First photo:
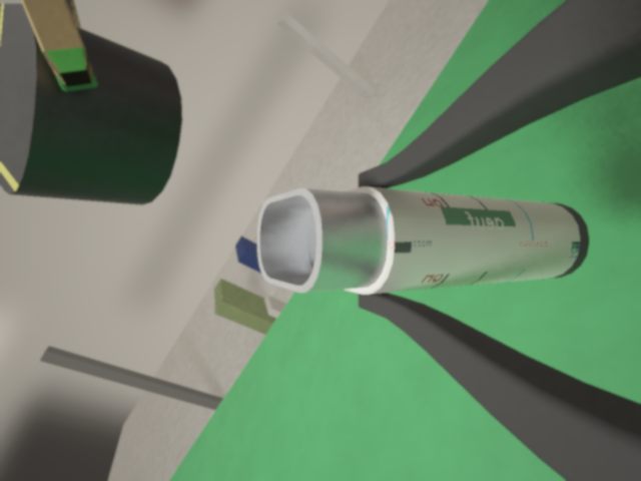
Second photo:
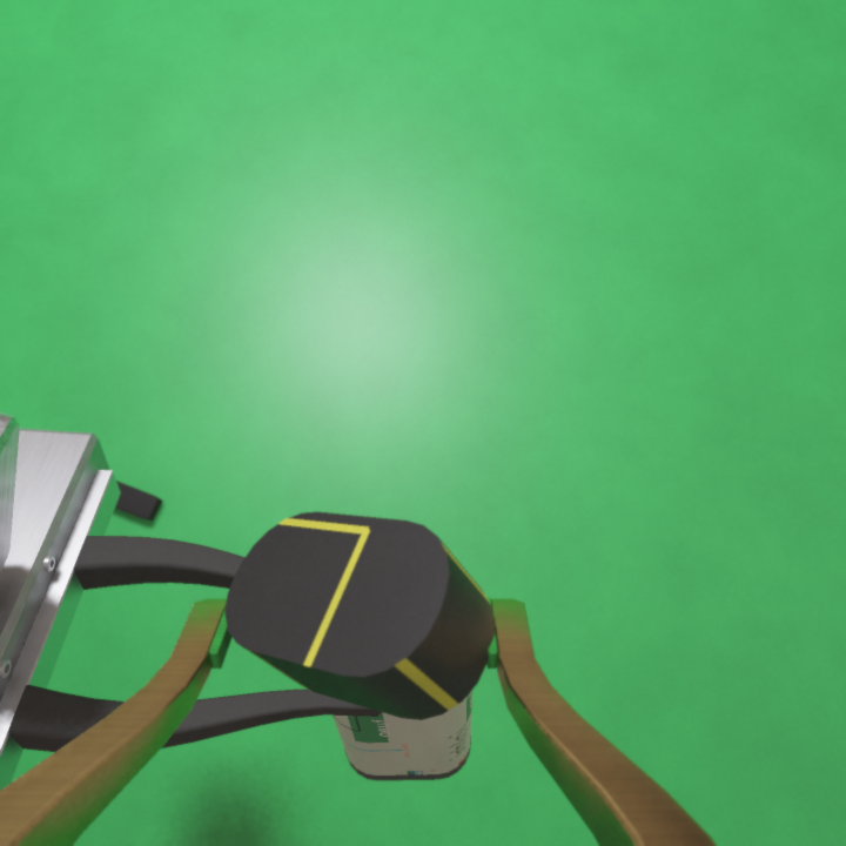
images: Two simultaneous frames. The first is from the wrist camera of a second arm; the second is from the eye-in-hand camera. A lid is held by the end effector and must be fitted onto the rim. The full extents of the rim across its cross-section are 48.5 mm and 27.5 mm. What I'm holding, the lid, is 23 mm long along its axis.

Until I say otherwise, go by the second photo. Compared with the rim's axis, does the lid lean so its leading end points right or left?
Right
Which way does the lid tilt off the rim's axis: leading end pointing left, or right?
Right
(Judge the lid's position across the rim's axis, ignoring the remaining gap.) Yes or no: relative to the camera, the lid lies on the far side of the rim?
No
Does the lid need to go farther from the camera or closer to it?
Farther from the camera, by 29 mm.
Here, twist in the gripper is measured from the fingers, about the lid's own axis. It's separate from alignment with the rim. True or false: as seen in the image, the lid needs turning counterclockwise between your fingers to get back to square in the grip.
True
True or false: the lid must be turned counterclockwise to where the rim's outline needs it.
True
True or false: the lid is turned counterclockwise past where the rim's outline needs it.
False
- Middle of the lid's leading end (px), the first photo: (126, 124)
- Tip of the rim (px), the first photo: (282, 240)
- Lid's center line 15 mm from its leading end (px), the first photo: (52, 106)
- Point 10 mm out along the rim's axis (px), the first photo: (249, 240)
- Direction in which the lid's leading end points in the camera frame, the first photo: [0.62, 0.00, 0.78]
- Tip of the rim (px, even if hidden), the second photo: (387, 605)
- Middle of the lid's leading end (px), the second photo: (384, 632)
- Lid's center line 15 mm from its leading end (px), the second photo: (350, 603)
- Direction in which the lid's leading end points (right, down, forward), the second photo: [0.43, 0.62, 0.66]
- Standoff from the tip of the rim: 40 mm
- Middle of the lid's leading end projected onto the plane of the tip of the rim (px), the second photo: (396, 702)
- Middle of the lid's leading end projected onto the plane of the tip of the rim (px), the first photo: (279, 145)
